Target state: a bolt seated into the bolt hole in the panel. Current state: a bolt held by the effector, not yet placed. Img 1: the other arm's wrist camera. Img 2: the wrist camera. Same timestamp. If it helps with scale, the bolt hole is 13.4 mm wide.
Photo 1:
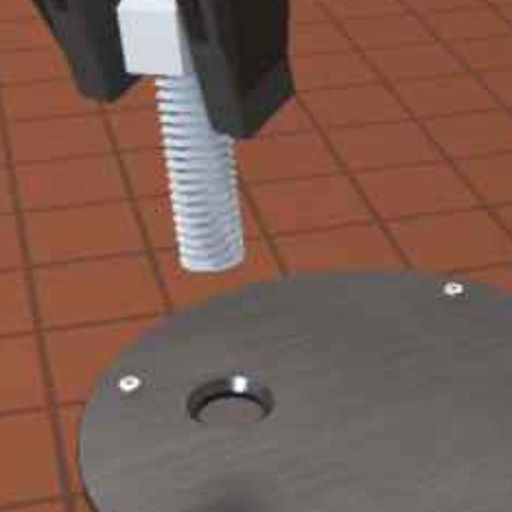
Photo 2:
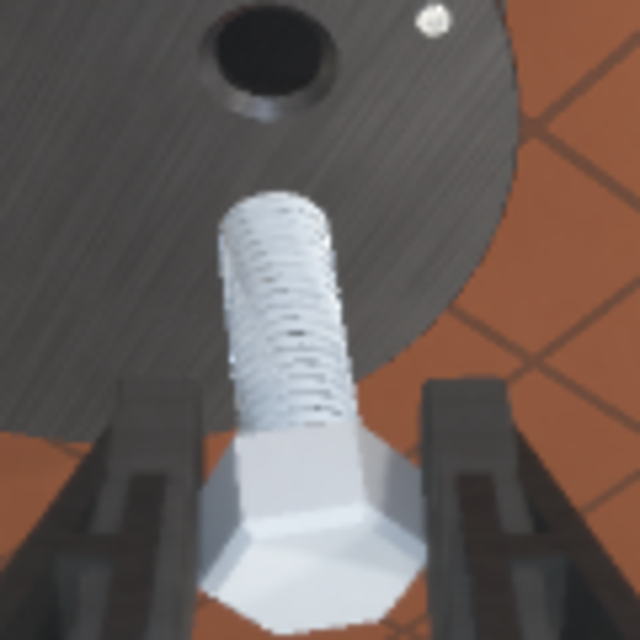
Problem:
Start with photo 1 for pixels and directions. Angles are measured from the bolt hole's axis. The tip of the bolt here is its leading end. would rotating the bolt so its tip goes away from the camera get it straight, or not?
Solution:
yes

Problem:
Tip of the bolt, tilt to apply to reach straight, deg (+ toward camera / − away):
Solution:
-8°

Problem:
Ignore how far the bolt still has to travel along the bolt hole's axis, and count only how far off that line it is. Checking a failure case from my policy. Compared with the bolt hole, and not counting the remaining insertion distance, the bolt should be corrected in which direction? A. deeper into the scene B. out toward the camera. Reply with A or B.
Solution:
B

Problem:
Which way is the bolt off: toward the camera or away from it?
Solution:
Away from the camera, 1 mm.

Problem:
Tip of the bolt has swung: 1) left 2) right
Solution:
2

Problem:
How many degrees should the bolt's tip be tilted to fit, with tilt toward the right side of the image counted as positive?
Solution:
-3°
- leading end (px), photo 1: [213, 260]
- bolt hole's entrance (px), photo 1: [230, 402]
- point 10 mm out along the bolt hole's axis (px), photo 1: [227, 360]
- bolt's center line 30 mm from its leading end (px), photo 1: [190, 90]
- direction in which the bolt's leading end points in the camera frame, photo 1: [0.06, 0.83, 0.56]
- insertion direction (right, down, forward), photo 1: [0.00, 0.75, 0.66]
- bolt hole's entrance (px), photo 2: [267, 62]
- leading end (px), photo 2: [273, 229]
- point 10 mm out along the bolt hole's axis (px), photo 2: [264, 112]
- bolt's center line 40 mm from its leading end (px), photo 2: [311, 531]
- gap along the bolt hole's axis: 31 mm
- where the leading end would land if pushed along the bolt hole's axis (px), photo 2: [282, 63]
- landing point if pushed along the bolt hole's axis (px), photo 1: [223, 399]
